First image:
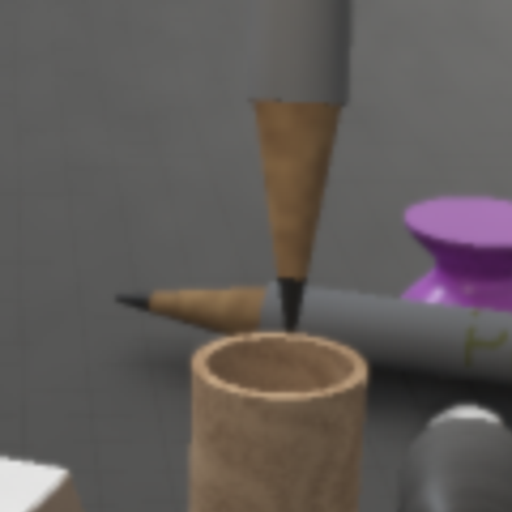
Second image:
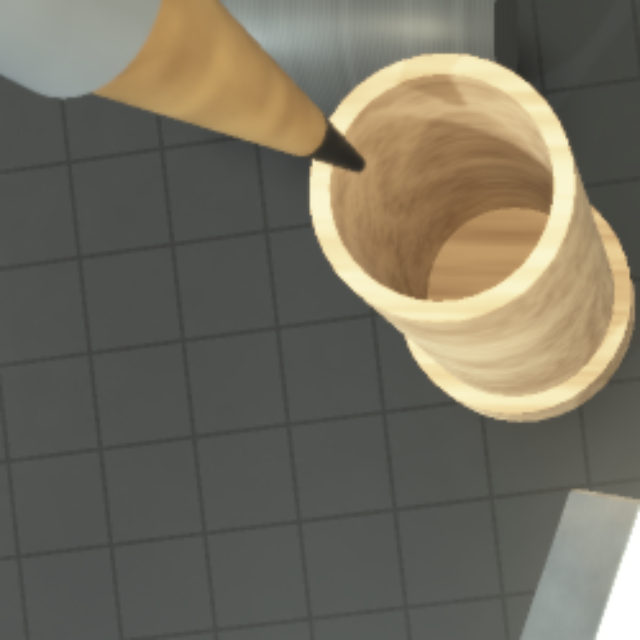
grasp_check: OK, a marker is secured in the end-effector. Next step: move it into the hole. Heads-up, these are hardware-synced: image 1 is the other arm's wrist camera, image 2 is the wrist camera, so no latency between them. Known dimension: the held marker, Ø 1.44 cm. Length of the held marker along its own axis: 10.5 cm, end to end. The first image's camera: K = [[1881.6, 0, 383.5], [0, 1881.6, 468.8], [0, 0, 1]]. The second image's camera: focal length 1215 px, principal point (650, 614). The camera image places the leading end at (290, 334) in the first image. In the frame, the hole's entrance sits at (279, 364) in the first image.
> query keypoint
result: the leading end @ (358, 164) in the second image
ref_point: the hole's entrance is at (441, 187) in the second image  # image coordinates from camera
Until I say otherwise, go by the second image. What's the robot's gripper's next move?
Tilt the marker's top 16° to the right, pivoting on its leading end. Shift the marker 7.0 mm to the right. Then guide it straight in.
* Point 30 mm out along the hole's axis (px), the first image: (287, 155)
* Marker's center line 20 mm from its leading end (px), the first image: (295, 192)
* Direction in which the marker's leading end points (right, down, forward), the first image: [-0.04, 0.99, 0.17]
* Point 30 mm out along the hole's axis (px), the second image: (331, 25)
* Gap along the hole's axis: 1.9 mm
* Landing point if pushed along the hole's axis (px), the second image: (365, 172)
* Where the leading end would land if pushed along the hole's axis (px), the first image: (290, 346)
